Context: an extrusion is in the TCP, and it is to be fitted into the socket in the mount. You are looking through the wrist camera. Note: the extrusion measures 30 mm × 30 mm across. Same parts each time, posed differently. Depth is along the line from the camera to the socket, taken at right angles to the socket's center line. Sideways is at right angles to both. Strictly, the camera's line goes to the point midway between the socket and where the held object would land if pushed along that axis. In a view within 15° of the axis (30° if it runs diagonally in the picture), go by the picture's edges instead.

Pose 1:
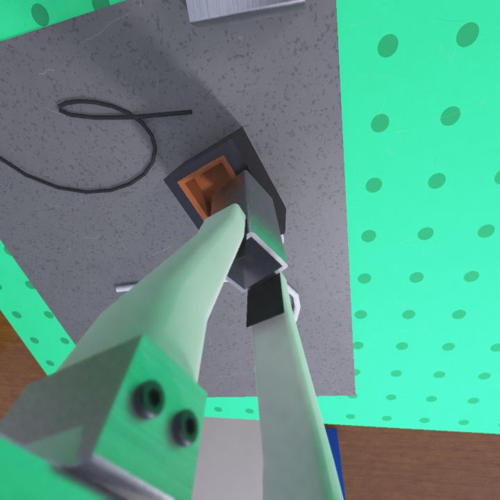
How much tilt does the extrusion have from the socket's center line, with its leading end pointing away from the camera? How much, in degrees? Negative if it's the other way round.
-3
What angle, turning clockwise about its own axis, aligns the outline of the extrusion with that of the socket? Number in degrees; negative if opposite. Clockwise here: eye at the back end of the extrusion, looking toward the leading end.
9
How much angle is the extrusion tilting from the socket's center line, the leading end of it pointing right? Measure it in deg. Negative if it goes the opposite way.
-13
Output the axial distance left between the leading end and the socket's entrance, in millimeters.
4.7

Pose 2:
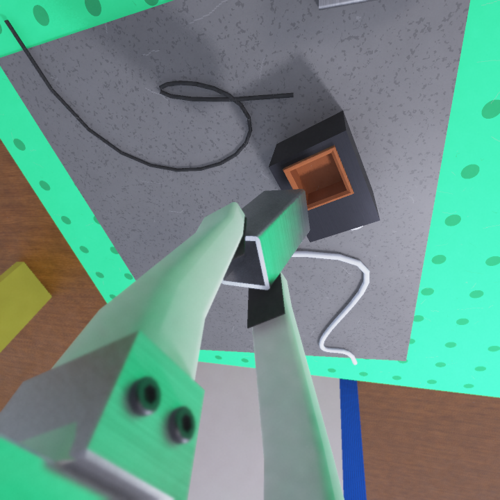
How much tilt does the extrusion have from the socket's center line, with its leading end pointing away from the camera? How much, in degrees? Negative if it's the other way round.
7
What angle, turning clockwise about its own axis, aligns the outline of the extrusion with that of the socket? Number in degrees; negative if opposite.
-15
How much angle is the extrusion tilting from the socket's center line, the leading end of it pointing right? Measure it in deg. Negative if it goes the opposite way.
16
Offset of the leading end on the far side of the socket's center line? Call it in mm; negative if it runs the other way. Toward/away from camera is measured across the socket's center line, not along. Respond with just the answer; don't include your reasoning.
7.7
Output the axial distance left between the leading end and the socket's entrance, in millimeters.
30.9

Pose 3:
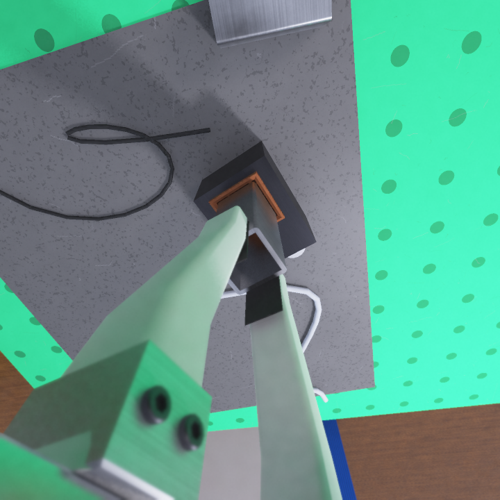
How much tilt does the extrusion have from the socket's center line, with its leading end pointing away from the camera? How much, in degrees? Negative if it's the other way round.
0
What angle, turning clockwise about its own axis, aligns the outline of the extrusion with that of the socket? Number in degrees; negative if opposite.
0
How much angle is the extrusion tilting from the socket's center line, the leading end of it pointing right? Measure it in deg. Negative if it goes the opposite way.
0
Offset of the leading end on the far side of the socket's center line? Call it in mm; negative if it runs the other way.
-0.3
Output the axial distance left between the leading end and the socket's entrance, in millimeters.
0.2

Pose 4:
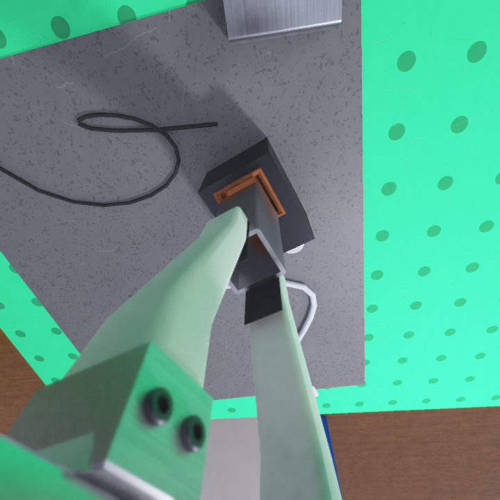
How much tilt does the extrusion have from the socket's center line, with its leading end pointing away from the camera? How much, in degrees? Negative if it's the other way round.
0
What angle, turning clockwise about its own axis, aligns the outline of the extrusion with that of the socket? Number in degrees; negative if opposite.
0
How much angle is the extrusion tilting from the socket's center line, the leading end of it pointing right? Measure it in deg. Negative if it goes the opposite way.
0
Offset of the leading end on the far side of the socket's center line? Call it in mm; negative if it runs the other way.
0.0
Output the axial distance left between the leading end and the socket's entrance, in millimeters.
8.3

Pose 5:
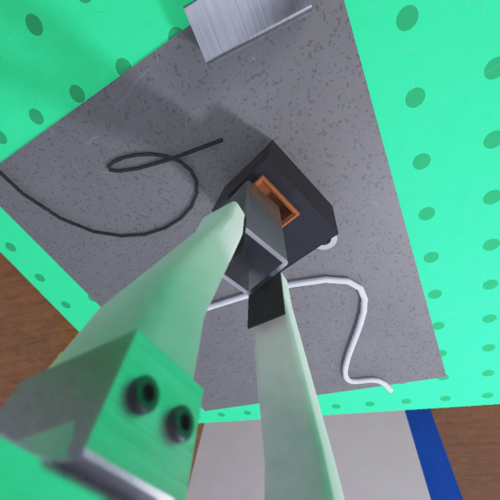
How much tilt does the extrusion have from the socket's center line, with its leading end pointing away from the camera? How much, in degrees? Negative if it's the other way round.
4
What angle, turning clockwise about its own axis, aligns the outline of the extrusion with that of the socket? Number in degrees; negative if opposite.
2
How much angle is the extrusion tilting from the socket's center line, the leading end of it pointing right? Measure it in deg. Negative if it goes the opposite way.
-6
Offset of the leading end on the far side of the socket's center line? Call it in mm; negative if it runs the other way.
-3.4
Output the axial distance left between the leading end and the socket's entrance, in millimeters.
6.7

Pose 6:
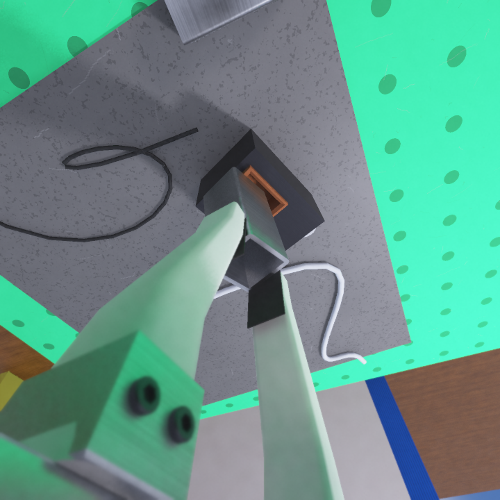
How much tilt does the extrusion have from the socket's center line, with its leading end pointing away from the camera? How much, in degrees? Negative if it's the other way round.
-6
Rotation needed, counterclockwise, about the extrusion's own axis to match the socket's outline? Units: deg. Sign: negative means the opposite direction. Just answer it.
-1
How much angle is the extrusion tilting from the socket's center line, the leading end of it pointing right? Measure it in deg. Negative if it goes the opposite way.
-6
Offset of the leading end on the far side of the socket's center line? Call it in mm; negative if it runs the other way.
-9.0
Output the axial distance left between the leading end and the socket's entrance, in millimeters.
2.4

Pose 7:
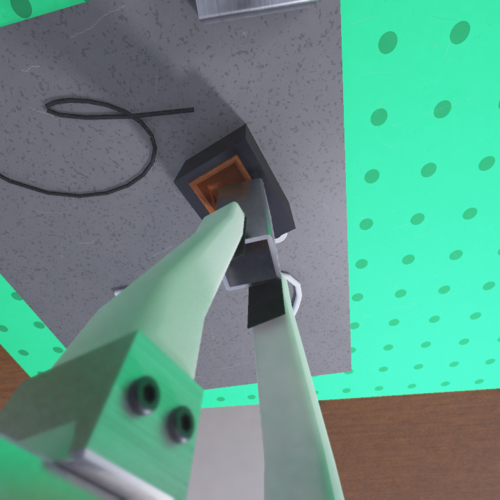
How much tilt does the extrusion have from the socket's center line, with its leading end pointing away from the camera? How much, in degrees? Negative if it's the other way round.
-2
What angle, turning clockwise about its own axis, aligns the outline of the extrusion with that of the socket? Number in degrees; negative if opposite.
-16
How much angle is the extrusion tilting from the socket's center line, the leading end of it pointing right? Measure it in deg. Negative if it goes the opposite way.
-2
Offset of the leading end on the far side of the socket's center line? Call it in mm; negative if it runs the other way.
2.4
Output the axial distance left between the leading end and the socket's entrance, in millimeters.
6.8

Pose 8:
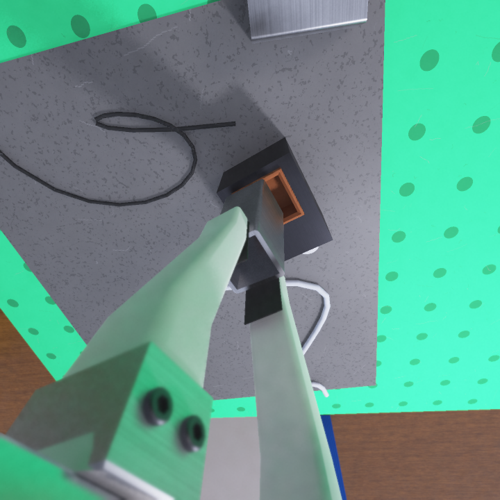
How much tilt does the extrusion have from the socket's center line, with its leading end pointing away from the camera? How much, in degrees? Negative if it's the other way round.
-1
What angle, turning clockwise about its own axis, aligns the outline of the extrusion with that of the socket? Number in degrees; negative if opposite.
0
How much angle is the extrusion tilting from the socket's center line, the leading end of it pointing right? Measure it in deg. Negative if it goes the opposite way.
3
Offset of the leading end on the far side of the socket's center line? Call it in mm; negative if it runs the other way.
-1.9
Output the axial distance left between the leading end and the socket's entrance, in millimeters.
7.0
